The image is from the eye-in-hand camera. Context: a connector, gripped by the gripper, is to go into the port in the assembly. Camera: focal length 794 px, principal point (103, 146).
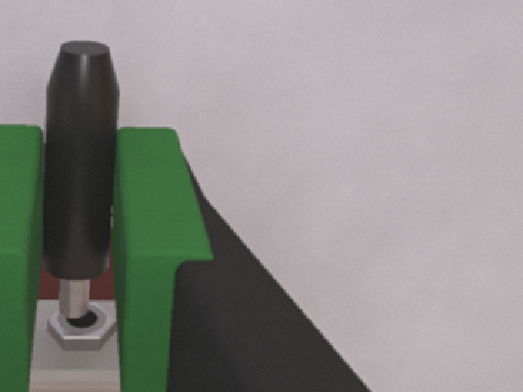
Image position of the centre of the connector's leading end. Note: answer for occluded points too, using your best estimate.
(73, 312)

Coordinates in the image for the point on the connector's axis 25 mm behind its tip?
(78, 193)

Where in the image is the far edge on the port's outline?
(81, 308)

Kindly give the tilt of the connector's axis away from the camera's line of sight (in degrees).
54

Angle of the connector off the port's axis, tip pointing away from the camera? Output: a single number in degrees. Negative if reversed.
0

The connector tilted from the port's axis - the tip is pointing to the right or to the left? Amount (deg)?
1 degree left

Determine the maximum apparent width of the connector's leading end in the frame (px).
20

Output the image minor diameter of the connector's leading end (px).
12

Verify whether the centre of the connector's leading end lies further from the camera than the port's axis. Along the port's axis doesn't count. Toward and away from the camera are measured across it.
No

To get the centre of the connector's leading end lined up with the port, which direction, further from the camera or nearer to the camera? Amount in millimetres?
2 mm further

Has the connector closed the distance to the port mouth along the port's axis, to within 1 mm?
No

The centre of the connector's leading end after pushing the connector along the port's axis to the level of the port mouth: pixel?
(72, 325)

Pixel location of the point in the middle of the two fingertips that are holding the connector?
(78, 189)

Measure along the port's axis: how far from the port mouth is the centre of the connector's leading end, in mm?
3 mm

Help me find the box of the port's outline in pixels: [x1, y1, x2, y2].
[65, 308, 97, 328]
